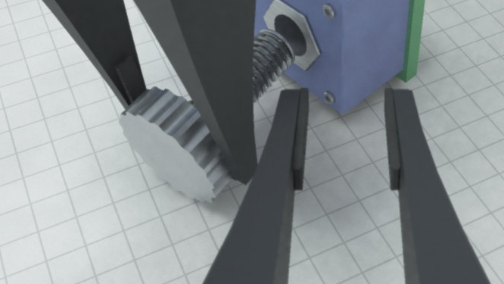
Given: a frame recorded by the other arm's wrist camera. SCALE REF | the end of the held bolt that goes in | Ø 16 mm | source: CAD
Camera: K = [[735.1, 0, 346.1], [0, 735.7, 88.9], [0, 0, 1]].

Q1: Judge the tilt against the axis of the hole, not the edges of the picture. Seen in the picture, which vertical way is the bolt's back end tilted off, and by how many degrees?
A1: Down, 11°
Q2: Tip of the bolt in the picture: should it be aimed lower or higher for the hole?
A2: lower
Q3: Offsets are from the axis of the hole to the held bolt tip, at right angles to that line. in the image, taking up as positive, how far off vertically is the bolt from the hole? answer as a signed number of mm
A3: -0.7 mm
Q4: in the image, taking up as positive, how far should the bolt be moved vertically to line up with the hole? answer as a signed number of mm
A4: +0.7 mm
